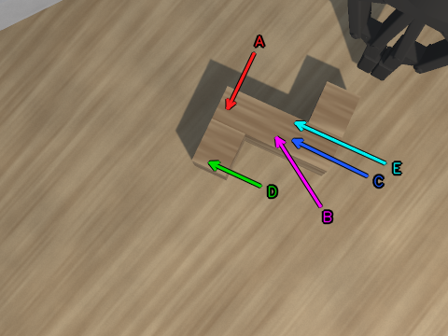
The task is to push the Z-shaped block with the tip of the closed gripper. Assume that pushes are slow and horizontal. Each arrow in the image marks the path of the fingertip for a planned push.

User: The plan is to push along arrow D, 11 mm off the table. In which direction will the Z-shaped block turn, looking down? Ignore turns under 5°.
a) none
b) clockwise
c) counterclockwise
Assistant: b
